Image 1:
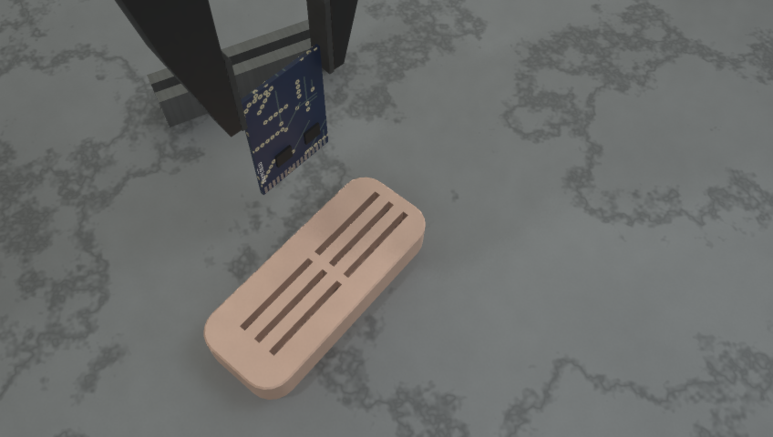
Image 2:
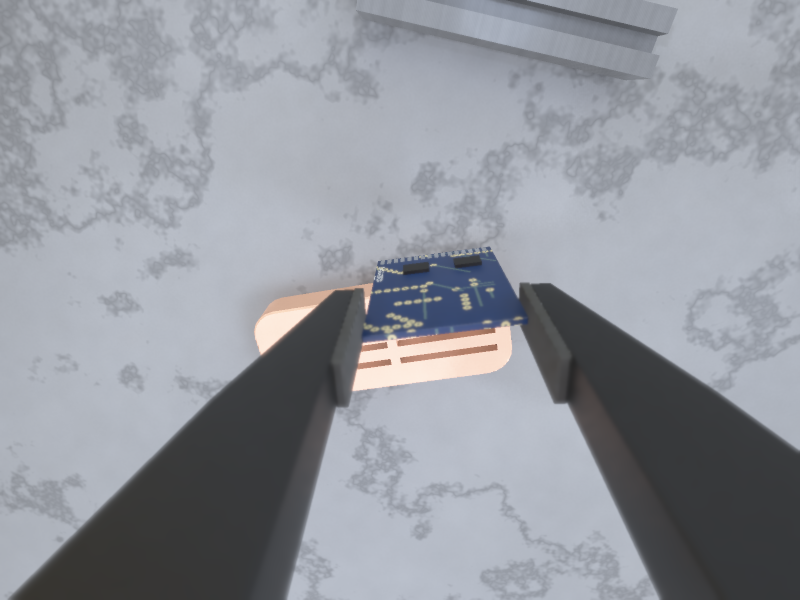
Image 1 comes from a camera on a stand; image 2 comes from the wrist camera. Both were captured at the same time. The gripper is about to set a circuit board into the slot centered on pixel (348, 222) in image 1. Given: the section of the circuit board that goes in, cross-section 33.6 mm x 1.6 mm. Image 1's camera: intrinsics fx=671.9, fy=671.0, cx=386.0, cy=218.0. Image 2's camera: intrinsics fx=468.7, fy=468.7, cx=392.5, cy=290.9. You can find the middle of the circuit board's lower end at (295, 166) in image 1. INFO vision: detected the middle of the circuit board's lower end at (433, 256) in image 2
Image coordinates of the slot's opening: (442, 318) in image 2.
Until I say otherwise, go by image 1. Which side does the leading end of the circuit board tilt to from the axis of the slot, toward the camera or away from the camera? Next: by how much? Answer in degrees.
toward, 1°
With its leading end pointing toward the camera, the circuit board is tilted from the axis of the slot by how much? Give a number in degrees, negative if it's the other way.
1
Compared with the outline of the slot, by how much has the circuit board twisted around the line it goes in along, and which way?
Clockwise, 2°.
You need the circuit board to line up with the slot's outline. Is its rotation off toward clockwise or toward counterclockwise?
It's off toward clockwise.
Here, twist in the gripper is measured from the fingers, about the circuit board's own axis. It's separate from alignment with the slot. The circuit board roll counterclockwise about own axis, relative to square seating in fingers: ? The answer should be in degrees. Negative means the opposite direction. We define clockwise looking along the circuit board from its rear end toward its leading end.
5
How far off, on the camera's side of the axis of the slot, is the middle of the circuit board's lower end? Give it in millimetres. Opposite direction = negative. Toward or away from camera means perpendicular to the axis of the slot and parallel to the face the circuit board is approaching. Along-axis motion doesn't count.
-20.1
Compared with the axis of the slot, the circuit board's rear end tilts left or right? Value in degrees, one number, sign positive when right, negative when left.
0
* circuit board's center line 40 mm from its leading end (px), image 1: (283, 94)
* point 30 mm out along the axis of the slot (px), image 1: (345, 178)
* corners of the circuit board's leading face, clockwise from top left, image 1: (260, 193), (325, 139), (328, 142), (263, 195)
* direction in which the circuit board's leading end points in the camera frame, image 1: [-0.02, 0.52, 0.85]
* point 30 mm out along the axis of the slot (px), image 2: (447, 366)
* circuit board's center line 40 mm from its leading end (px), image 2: (441, 310)
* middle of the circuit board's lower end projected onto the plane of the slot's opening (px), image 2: (432, 245)
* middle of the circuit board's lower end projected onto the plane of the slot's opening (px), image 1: (298, 182)
